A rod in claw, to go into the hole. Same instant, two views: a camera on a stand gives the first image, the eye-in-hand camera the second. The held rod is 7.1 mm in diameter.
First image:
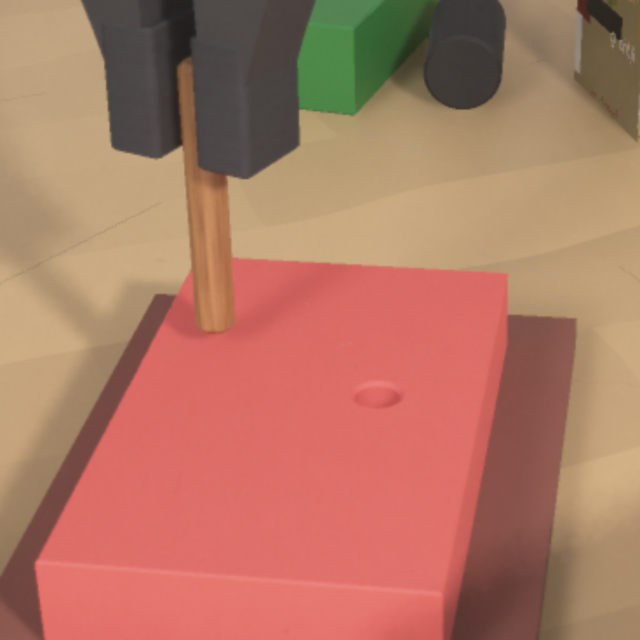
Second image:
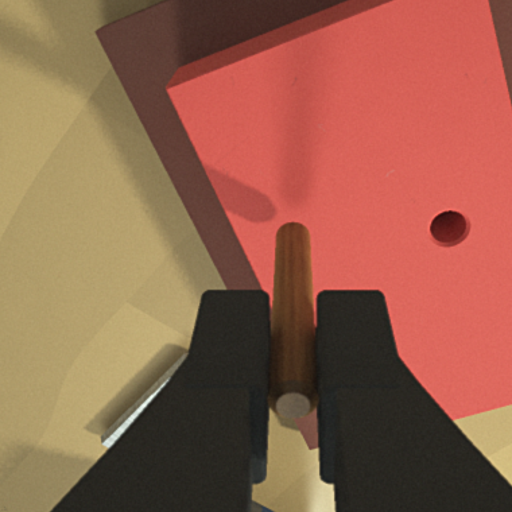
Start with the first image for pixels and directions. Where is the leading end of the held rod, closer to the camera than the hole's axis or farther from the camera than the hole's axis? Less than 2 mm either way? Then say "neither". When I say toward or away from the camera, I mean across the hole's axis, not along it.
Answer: farther

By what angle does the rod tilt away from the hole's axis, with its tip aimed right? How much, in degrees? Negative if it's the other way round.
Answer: 0

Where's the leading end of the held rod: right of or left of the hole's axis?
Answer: left

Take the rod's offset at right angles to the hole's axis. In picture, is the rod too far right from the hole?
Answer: No

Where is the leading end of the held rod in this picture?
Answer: [216, 328]

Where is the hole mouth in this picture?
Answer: [377, 394]

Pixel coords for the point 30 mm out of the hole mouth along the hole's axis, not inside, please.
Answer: [374, 235]

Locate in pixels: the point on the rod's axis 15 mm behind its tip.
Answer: [210, 251]

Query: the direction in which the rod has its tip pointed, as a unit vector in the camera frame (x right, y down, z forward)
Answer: [0.01, 0.87, 0.50]

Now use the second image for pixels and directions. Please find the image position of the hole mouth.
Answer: [448, 228]

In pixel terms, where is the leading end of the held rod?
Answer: [293, 234]

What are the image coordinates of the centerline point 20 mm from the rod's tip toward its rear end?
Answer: [293, 287]

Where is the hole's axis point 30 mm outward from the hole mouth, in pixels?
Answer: [487, 309]

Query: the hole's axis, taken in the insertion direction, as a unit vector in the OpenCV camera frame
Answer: [0.00, -0.48, 0.88]

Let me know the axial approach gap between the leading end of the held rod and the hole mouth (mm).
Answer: 4.1

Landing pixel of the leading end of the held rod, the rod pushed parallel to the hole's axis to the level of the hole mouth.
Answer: [293, 225]

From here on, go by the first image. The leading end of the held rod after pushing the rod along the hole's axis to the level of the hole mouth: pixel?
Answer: [217, 348]
